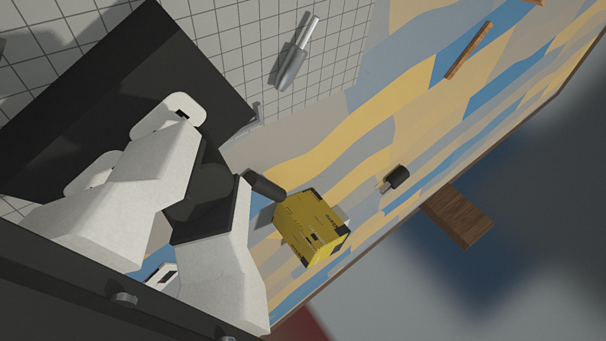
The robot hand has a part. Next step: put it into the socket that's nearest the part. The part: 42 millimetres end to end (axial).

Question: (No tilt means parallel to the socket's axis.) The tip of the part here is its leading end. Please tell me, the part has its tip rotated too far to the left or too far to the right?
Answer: Too far to the right.
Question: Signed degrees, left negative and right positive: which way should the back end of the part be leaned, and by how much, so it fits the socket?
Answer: +5°
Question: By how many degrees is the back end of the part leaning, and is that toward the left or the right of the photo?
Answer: 5°, toward the left.
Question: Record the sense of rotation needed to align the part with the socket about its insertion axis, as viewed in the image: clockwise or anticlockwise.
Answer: anticlockwise
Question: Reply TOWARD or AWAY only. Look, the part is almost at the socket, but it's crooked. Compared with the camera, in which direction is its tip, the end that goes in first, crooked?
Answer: AWAY
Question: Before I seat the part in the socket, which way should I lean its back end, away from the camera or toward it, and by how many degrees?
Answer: Away from the camera, by 18 degrees.
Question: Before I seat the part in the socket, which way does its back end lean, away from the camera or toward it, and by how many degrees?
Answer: Toward the camera, by 18 degrees.
